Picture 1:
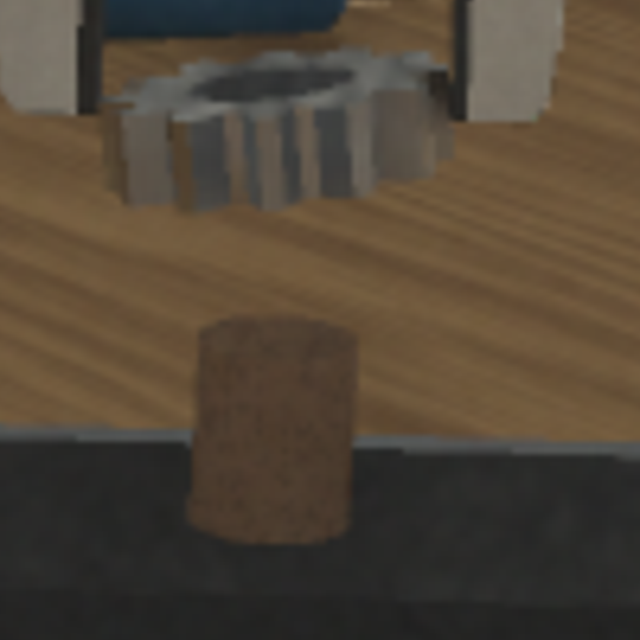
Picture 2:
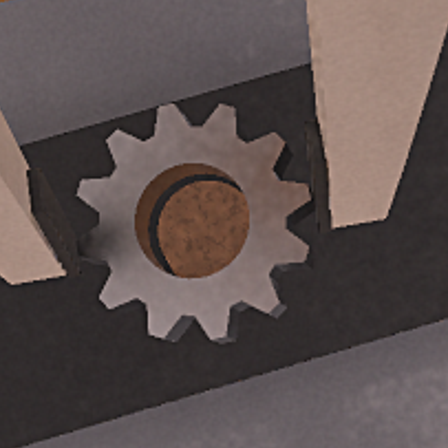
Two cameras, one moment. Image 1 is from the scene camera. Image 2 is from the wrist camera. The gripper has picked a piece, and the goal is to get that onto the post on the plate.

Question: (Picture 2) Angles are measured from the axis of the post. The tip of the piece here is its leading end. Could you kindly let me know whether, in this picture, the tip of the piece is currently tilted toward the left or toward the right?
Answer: The tip is tilted toward the right.
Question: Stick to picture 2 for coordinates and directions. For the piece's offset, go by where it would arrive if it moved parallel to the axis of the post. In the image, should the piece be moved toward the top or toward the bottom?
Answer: Top
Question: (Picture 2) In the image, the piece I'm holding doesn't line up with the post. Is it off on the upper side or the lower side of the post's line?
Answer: lower
